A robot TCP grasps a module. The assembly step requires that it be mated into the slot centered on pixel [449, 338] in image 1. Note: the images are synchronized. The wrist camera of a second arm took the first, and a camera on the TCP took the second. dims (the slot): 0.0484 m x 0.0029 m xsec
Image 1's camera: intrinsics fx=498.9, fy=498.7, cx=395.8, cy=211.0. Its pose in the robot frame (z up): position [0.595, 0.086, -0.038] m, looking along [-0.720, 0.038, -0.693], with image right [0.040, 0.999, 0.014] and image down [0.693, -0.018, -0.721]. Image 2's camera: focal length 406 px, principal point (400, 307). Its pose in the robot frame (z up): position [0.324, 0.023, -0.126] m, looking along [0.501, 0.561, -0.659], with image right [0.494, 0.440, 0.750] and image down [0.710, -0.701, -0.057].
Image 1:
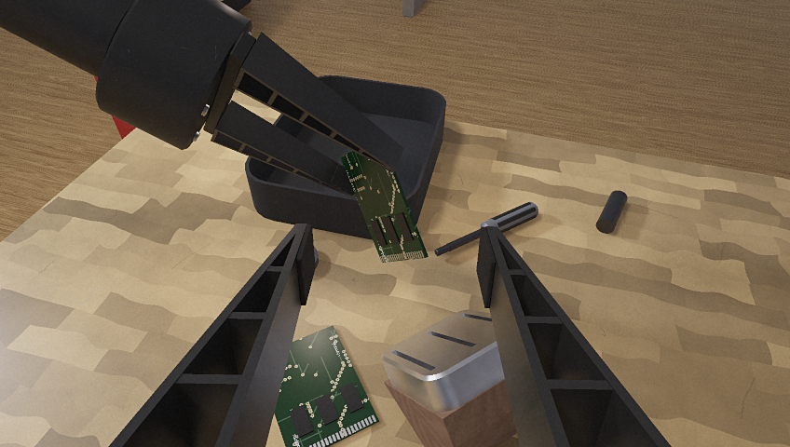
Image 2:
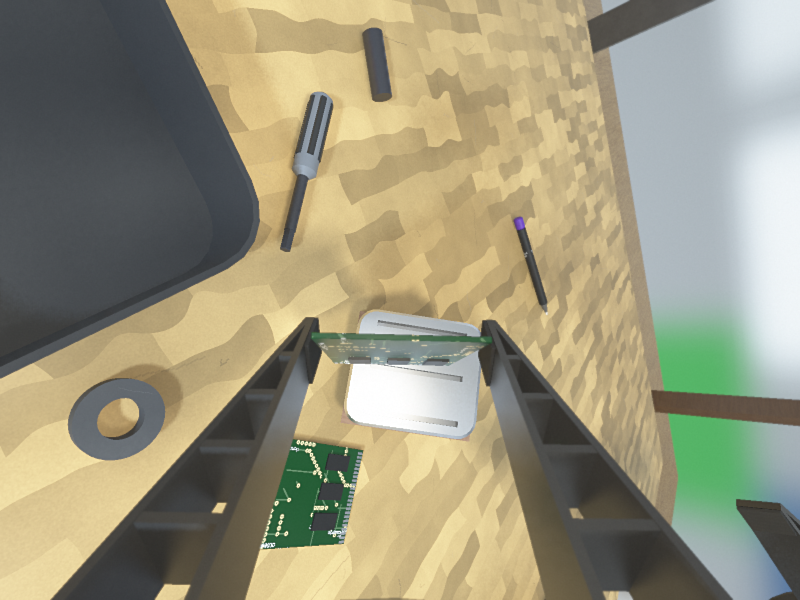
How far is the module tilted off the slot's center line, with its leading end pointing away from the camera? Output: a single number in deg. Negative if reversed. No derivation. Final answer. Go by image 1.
0
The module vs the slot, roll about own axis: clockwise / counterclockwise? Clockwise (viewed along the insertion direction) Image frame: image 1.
counterclockwise
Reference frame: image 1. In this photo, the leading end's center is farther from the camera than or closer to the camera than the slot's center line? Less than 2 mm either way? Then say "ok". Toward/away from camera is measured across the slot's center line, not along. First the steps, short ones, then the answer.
Leading end at (403, 260), slot at (449, 338)
Gap along the axis ≈ 43.9 mm
Pushed straight in, it lands at (433, 336)
Its miss has a component of 8.0 px farther from the camera
Scale that way ≈ 0.61 px/mm
Offset = 8.0 / 0.61 = 13.1 mm
Final answer: farther
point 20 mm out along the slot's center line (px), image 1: (435, 302)
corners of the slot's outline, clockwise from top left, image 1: (426, 333), (430, 331), (476, 344), (471, 347)
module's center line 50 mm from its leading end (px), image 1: (368, 171)
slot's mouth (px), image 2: (416, 372)
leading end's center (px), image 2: (391, 362)
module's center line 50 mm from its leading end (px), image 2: (399, 345)
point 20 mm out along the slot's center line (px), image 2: (421, 368)
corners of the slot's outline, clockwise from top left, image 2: (371, 362), (462, 376), (462, 382), (370, 368)
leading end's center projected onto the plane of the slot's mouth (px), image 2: (387, 371)
